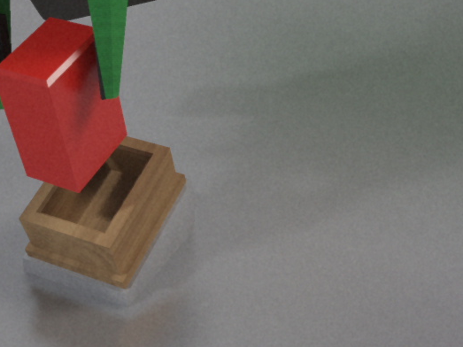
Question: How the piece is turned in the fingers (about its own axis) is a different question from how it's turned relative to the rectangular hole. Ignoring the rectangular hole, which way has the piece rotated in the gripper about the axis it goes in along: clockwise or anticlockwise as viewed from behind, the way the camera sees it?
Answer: clockwise
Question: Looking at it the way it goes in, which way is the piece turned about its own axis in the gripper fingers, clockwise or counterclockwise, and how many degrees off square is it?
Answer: 24° clockwise
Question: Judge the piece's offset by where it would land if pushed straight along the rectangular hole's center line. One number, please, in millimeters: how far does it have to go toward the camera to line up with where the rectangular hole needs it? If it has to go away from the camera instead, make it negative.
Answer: +2.4 mm
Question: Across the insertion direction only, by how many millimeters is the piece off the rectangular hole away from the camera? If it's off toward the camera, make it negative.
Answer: +2.4 mm
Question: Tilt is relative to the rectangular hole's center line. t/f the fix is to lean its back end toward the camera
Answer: true
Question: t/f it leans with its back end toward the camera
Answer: false
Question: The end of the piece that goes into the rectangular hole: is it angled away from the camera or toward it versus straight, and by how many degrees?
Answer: Toward the camera, 6°
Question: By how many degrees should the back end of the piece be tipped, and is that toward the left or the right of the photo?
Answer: 4°, toward the left.
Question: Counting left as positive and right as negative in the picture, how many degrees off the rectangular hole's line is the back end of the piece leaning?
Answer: -4°
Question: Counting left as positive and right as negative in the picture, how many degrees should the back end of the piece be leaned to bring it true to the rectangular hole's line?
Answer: 4°
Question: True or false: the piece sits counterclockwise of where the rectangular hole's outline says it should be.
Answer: False.
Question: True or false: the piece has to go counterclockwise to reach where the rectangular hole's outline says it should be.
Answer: True.
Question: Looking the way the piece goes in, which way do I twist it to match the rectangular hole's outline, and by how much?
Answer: Counterclockwise, 2°
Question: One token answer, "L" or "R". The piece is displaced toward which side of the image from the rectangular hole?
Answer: L
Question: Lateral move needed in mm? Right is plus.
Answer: 2.4 mm
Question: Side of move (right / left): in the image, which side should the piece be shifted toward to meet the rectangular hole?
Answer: Right
